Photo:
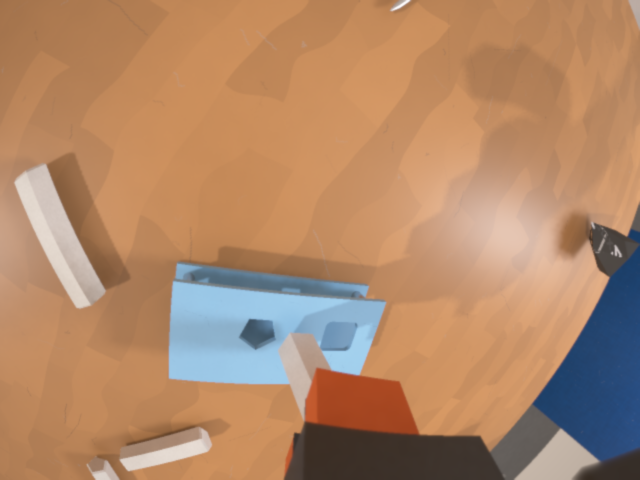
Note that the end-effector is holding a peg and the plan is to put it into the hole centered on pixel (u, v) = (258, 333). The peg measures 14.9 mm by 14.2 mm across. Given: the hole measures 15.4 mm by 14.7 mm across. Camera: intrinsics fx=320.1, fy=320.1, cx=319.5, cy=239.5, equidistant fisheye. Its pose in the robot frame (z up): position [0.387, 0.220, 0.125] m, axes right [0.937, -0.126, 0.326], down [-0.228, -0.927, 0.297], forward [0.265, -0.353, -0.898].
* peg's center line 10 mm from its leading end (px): (303, 360)
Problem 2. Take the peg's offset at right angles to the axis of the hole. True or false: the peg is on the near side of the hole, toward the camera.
False
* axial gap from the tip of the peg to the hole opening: 6.4 mm
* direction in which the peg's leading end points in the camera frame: [-0.32, -0.33, 0.89]
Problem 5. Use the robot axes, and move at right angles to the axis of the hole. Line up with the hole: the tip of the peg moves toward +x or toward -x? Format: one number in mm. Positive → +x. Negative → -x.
-13.0
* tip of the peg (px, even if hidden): (296, 344)
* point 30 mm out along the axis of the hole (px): (274, 384)
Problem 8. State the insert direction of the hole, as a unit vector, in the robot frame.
[0.00, 0.00, -1.00]
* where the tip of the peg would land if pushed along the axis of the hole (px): (292, 336)
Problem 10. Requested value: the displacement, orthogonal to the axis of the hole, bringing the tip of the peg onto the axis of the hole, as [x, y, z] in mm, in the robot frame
[-13.0, 5.6, 0.0]
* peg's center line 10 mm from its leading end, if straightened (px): (304, 360)
